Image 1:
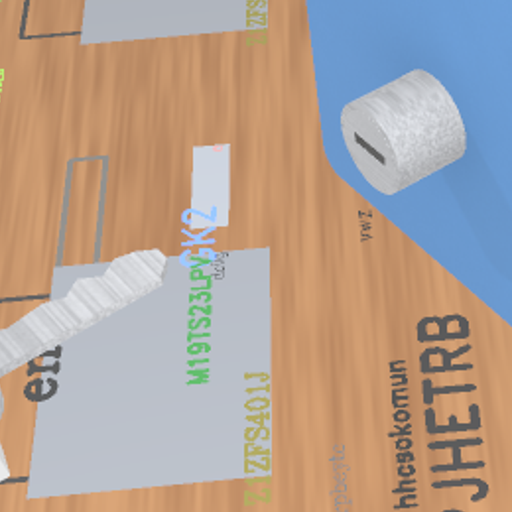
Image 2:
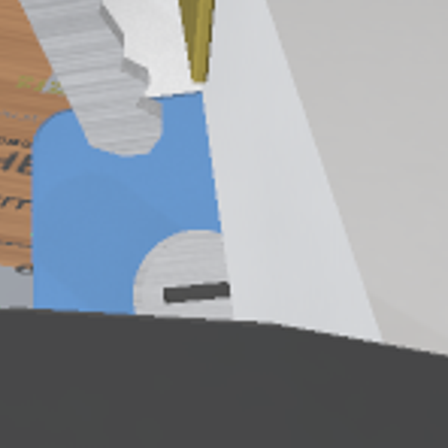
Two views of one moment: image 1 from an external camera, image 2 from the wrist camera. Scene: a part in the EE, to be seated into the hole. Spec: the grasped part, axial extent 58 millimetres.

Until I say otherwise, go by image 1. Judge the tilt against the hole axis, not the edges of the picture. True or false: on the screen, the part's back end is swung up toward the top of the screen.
False
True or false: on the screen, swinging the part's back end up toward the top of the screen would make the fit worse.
False
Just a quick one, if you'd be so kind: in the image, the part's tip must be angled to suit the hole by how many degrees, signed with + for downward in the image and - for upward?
+1.7°
